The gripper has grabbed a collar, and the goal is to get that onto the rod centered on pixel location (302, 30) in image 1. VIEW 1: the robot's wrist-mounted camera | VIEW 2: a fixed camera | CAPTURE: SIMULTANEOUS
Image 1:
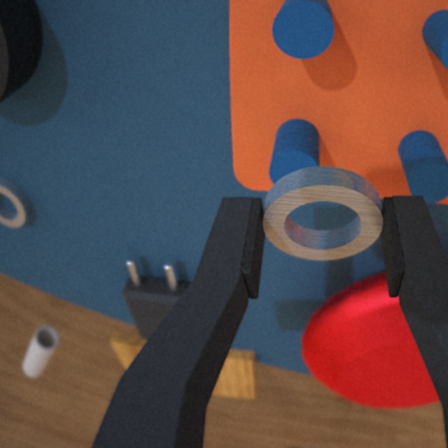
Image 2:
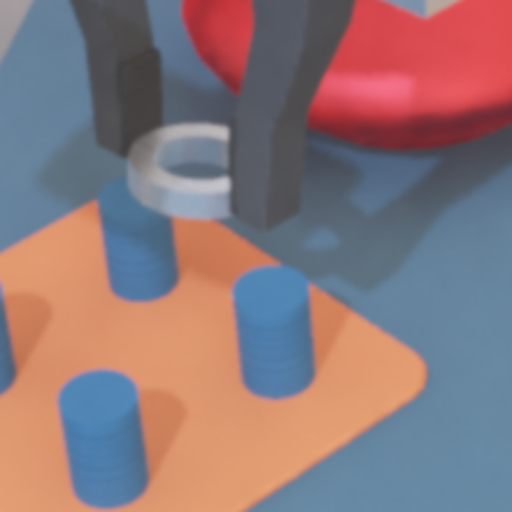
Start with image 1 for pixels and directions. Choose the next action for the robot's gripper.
Swing the collar's back end 10.4° towards the camera, pivoting on its leading end. Move the collar 6.4 mm left and 34.4 mm towards the camera. Then guide it straight on.
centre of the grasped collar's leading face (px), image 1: (322, 207)
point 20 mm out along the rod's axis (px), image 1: (299, 51)
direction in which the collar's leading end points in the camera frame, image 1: [-0.01, -0.80, 0.61]
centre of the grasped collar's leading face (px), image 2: (198, 184)
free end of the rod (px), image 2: (97, 396)
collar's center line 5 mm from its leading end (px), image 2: (199, 161)
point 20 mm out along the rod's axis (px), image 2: (85, 314)
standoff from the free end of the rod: 26.6 mm
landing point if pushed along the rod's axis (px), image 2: (211, 293)
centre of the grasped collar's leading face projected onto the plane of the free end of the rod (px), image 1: (322, 149)
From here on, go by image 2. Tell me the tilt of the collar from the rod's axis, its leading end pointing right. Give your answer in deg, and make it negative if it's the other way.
-7.8
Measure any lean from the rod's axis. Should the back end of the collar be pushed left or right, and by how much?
Left, 7.8°
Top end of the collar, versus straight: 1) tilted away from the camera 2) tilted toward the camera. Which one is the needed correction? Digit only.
2
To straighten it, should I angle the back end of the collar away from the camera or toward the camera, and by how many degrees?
Toward the camera, 7.0 degrees
